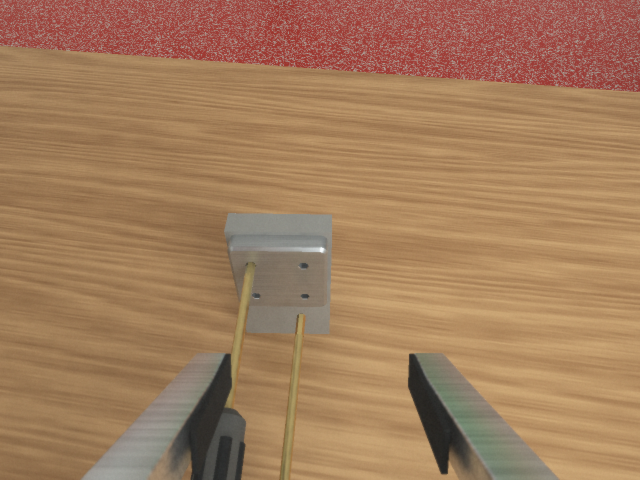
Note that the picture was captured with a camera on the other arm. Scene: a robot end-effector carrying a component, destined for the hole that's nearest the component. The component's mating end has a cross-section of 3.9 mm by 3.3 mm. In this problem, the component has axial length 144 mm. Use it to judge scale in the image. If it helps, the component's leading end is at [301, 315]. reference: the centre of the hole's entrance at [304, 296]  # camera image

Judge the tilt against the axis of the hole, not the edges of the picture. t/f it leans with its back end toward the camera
false
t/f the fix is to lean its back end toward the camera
true
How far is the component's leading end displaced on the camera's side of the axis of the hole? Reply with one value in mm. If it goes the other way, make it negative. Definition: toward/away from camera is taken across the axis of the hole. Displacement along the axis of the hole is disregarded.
0
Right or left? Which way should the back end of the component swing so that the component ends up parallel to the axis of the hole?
right
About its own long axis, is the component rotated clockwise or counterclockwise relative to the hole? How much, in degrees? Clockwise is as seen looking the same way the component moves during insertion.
Can't tell exactly from this view: somewhere between 17° clockwise and 30° counterclockwise. I'd look again from closer, or from another side.
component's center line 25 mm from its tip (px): [295, 370]
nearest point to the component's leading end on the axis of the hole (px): [303, 314]
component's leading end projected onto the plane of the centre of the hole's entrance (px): [302, 297]
